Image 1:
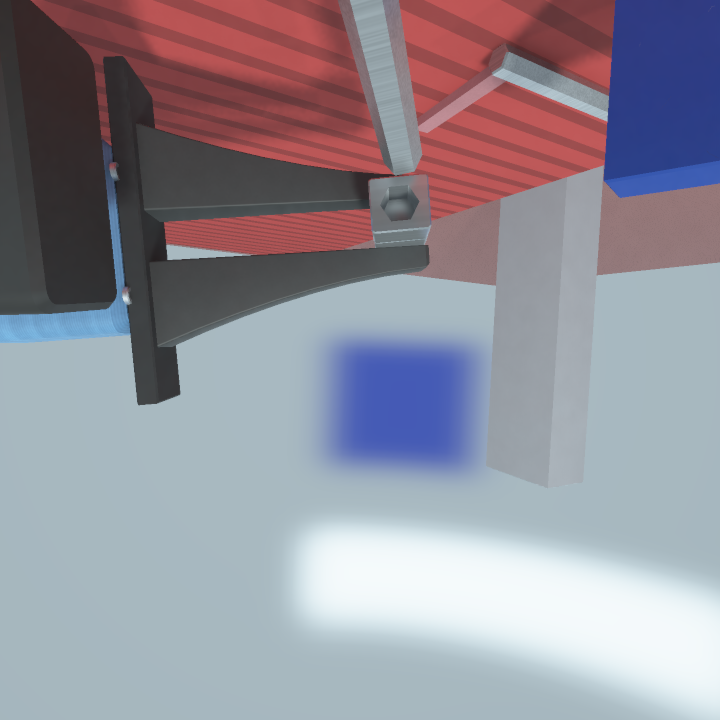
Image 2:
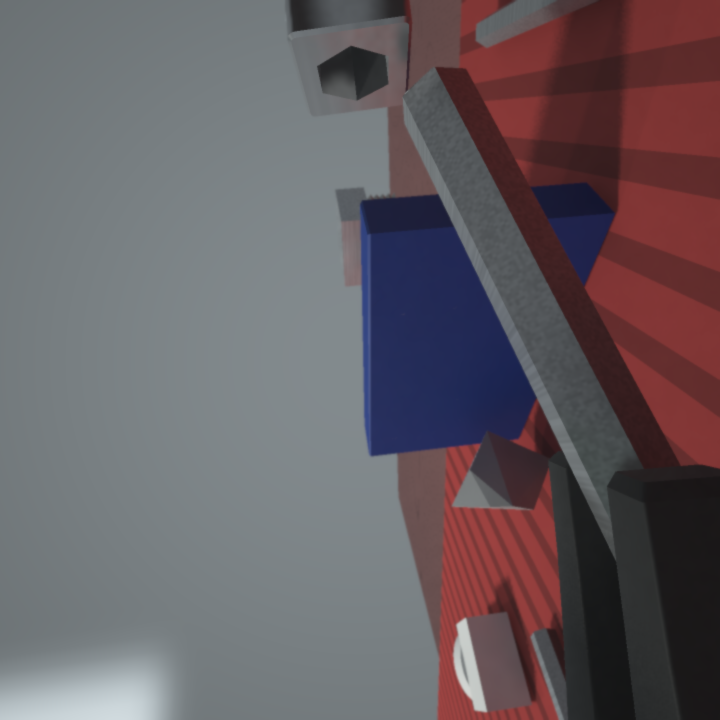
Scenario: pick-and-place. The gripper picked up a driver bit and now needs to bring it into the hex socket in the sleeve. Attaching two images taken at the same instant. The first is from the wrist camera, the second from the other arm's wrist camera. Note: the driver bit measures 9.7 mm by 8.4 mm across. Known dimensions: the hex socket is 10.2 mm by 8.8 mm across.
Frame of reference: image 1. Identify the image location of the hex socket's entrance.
(399, 203)
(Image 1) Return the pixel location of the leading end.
(403, 160)
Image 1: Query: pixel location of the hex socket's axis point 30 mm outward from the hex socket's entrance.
(402, 159)
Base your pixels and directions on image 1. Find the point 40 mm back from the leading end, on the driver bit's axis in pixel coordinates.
(371, 14)
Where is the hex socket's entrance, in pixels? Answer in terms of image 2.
(354, 75)
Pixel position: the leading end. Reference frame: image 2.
(432, 93)
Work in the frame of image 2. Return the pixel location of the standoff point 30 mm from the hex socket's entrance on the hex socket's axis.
(378, 307)
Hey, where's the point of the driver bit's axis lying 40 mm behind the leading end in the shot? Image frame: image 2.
(576, 377)
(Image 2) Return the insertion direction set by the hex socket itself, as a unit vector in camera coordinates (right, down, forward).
[-0.10, -0.99, 0.09]
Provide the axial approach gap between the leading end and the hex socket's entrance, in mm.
2.7 mm
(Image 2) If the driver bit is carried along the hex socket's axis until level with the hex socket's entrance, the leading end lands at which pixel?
(429, 73)
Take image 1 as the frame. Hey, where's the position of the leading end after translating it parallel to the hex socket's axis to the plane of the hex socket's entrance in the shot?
(403, 164)
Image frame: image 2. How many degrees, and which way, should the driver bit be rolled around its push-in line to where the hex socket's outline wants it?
3° clockwise.
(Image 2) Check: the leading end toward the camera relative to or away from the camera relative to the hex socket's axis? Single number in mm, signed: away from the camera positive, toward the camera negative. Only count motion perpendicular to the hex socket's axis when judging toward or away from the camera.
2.4
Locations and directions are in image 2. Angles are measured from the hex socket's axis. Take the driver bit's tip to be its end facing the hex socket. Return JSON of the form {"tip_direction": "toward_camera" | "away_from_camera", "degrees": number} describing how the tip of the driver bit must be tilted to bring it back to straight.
{"tip_direction": "toward_camera", "degrees": 7}
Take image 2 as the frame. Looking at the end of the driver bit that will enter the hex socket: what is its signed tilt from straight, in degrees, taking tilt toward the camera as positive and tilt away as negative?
-7°
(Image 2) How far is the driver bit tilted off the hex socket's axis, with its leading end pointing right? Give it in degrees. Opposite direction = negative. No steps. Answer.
-16
